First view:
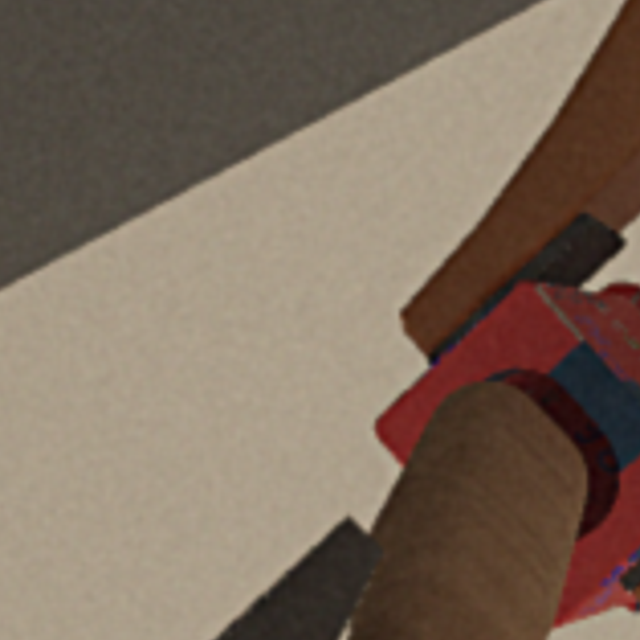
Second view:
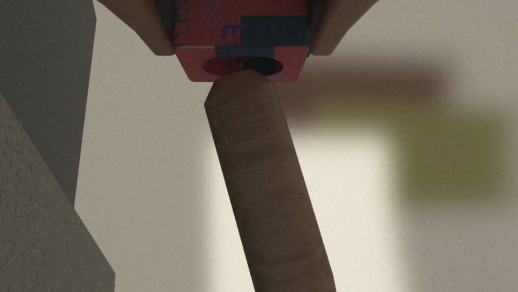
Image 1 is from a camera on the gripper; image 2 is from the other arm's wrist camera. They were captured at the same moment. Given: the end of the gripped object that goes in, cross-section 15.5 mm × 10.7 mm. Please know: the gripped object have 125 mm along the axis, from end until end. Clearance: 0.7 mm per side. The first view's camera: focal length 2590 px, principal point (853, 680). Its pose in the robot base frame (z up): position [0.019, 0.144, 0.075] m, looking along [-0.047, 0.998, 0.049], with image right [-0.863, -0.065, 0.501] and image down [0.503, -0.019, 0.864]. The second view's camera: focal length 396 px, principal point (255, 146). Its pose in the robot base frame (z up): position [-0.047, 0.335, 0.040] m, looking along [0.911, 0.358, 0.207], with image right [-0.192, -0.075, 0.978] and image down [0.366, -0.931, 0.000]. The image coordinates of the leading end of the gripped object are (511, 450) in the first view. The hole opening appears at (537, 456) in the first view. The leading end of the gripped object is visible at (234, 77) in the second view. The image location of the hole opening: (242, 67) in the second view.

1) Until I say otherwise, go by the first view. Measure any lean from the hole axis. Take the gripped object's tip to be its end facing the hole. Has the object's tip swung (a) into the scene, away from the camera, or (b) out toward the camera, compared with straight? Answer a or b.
a

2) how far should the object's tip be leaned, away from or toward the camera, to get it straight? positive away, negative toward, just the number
-10°

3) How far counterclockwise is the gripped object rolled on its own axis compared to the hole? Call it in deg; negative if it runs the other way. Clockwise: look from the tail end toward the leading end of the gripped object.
-1

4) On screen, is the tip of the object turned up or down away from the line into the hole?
up

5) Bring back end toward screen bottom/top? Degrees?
Toward screen top, 13°

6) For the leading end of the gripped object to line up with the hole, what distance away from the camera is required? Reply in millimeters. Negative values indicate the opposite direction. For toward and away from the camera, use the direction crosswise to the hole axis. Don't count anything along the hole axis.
-1.8

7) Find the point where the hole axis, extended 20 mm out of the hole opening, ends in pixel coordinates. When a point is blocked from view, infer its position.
(472, 461)

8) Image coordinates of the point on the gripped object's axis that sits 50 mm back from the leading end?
(448, 612)

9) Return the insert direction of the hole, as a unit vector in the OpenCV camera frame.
[0.15, -0.11, 0.98]

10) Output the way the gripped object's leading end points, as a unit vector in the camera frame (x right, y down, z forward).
[-0.04, -0.31, 0.95]

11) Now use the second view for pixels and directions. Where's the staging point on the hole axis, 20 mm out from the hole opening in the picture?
(242, 163)

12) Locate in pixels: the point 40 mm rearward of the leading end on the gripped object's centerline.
(289, 268)

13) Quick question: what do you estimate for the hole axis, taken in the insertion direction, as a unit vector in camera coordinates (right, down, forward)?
[0.00, -0.99, 0.15]

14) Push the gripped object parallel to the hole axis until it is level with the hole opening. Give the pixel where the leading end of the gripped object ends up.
(235, 69)

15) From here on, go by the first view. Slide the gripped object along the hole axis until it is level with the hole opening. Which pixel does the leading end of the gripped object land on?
(517, 450)

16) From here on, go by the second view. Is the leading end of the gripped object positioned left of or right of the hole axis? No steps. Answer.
Left
